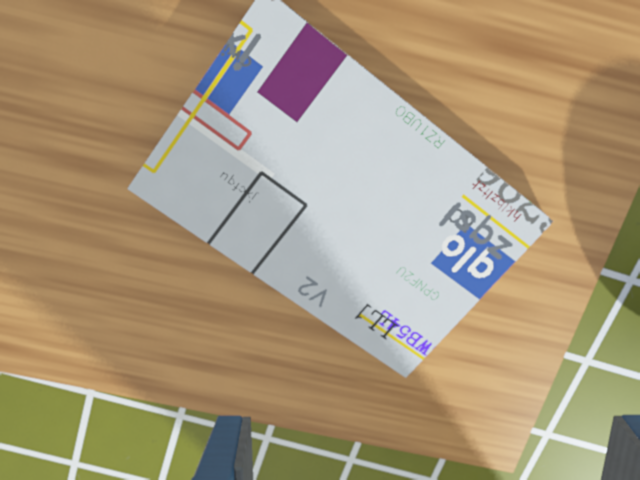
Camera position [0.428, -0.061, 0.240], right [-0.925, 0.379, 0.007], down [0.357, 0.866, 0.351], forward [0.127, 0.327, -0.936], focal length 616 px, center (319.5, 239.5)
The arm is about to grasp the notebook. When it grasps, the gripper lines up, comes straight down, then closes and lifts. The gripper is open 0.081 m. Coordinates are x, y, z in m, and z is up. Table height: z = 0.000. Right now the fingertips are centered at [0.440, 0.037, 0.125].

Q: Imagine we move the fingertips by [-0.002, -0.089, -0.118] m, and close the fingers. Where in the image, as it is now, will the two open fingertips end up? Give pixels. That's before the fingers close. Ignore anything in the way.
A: [186, 43] and [410, 44]

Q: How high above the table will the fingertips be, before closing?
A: 0.007 m

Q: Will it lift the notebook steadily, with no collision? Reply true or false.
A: false
